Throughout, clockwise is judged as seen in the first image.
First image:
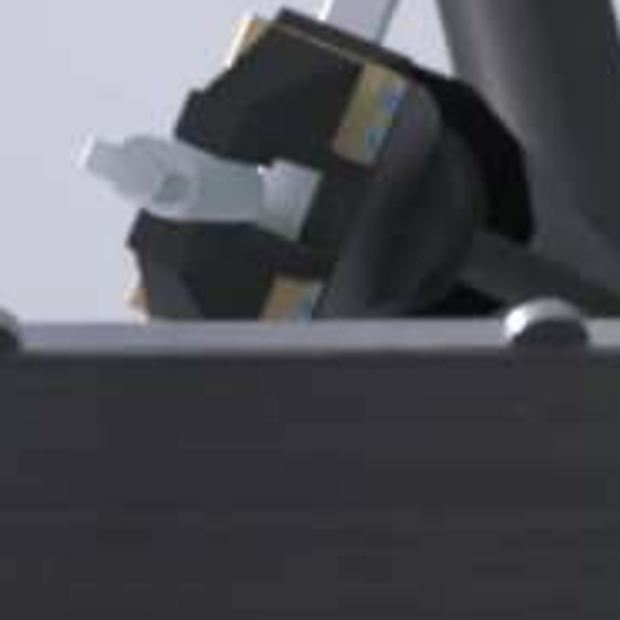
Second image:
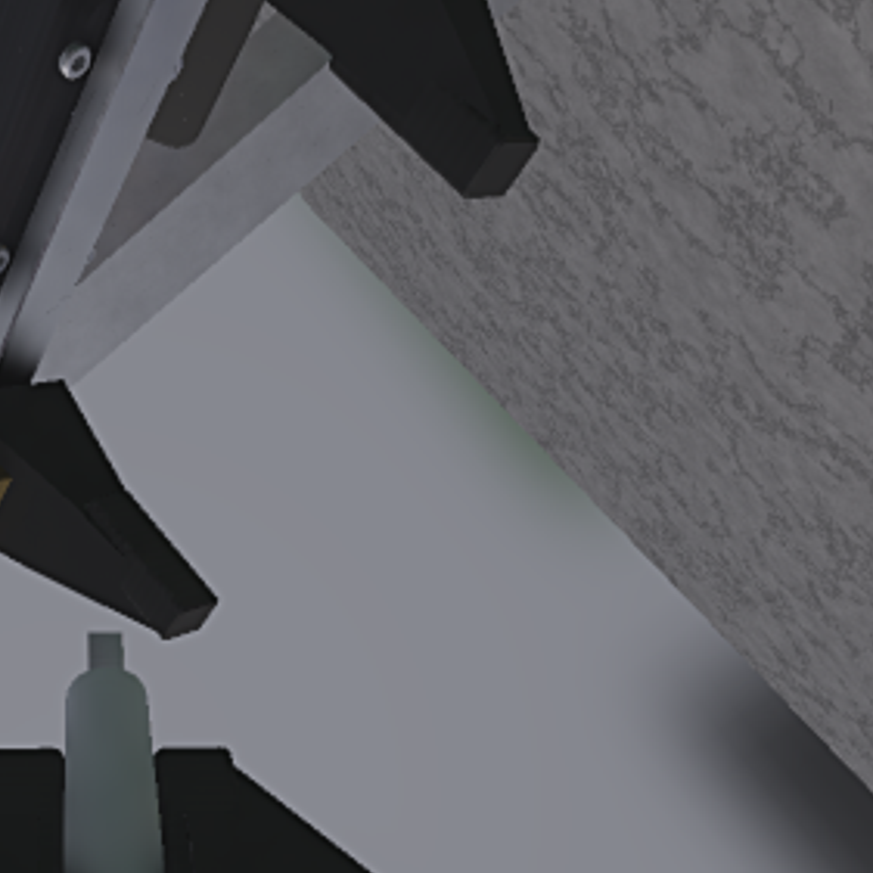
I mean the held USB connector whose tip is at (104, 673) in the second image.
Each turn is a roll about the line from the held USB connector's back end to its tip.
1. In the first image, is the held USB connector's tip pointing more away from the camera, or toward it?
toward

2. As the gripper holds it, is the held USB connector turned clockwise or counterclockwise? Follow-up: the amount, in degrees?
0 deg
